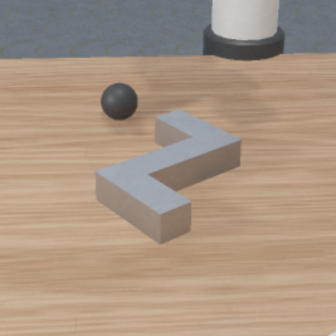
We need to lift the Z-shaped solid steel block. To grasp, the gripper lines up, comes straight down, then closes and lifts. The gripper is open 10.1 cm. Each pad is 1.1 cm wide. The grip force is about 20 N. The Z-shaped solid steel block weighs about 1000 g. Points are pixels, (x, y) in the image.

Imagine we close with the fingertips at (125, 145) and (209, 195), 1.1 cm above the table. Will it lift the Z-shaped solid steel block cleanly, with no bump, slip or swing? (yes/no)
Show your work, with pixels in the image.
Way in: clear.
The fingers overlap it by 1.3 cm from their tips.
Width at the pads: 2.6 cm
Once gripped, the pads press on it head-on.
Weight: about 1000 g
Center of mass: (171, 168), 0.2 cm horizontally from the middle of where it's gripped
The pads can hold that.
Answer: yes
